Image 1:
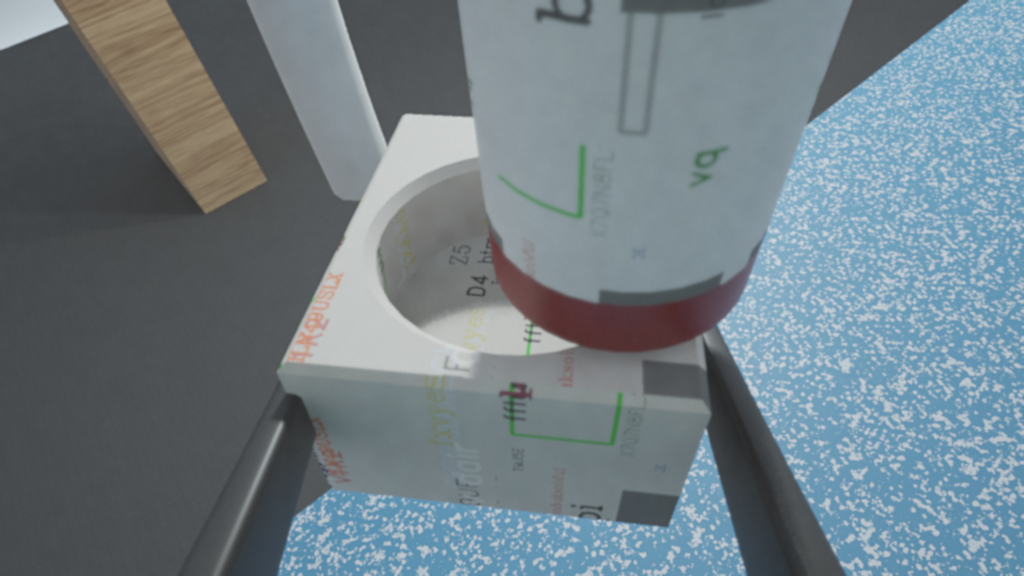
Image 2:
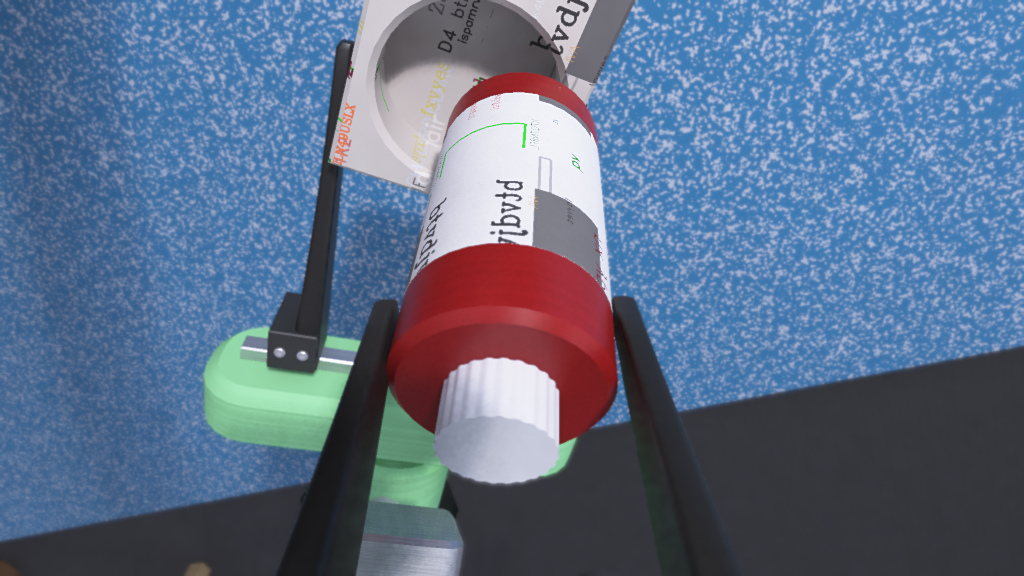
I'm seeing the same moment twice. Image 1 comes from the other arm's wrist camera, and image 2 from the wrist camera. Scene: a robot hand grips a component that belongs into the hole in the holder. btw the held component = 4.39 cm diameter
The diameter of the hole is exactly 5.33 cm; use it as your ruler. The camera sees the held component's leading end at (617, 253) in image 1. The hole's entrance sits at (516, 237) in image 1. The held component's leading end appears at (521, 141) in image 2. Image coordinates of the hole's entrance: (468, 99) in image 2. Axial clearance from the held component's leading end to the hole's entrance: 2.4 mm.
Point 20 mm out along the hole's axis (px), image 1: (515, 144)
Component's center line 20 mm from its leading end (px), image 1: (626, 164)
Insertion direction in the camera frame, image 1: [0.02, 0.71, 0.71]
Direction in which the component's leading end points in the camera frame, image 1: [0.06, 0.63, 0.77]
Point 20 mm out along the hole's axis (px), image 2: (465, 129)
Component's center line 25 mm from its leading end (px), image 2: (517, 190)
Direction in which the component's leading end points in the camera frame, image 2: [0.05, -0.69, 0.72]
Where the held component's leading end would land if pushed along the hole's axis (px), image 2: (521, 137)
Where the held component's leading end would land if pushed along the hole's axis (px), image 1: (615, 263)
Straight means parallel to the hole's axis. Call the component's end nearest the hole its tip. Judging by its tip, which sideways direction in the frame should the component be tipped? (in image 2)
Left
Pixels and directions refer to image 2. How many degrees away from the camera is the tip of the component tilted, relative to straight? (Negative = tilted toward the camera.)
-5°
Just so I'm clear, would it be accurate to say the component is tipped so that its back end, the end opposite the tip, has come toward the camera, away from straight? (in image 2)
No
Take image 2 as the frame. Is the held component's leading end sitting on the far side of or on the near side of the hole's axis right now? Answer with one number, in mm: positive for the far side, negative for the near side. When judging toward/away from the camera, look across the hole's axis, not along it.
11
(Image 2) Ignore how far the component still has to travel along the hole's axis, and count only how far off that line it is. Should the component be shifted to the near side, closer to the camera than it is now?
Yes
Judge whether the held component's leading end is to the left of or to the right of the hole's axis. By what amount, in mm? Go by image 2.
16 mm right
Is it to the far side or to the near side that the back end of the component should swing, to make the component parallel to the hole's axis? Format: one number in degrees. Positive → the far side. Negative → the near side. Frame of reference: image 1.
6
